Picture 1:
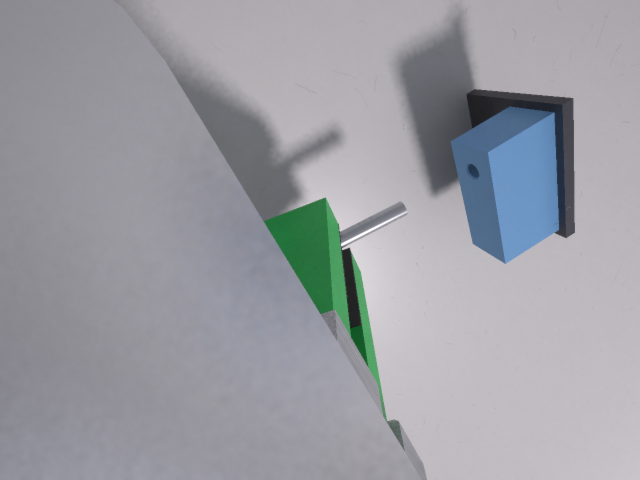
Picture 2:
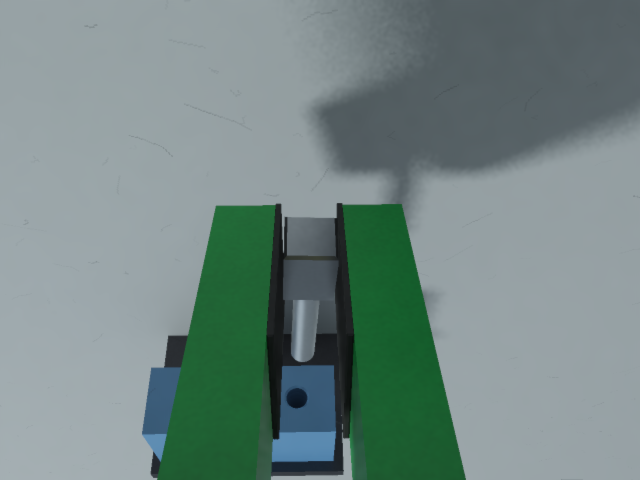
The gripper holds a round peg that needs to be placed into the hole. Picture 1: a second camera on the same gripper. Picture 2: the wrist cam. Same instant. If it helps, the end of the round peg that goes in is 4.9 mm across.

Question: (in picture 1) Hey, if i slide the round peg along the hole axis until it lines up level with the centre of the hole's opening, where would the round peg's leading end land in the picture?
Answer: x=471, y=167

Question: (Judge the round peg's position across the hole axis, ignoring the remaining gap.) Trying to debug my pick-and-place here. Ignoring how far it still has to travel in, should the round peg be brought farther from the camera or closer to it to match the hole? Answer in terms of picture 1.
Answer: Farther

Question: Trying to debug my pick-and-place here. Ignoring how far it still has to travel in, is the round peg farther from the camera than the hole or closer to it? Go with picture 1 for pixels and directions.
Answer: Closer

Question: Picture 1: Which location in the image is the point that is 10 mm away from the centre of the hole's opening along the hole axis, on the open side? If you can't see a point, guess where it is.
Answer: x=447, y=186

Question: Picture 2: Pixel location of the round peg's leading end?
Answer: x=302, y=351

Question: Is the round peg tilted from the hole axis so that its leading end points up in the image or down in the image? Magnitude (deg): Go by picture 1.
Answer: Down, 4°

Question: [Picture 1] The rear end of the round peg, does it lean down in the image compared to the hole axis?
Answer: No

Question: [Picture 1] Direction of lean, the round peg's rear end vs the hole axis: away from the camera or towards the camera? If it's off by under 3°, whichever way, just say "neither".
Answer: neither

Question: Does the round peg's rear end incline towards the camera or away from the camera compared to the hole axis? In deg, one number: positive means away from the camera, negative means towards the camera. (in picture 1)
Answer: 1

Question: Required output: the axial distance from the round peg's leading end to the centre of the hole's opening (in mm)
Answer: 26.6 mm

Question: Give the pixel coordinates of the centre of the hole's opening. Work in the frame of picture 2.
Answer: x=296, y=397

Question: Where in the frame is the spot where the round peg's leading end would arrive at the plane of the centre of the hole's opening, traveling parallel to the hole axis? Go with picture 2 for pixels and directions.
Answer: x=304, y=397

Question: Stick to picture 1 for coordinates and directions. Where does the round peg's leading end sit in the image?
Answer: x=403, y=208

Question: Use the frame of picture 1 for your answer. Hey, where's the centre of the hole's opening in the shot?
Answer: x=472, y=171

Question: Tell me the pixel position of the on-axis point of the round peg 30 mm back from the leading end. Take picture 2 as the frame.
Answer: x=308, y=270

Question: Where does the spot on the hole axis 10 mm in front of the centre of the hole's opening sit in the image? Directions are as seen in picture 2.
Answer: x=295, y=381

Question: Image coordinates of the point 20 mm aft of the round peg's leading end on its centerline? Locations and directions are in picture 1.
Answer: x=347, y=236

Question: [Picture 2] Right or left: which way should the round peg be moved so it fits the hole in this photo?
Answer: left

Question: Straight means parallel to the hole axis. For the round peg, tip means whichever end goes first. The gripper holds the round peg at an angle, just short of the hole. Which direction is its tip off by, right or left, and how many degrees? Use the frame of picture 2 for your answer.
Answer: Left, 3 degrees

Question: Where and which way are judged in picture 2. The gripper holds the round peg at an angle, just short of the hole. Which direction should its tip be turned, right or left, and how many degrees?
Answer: Right, 3 degrees
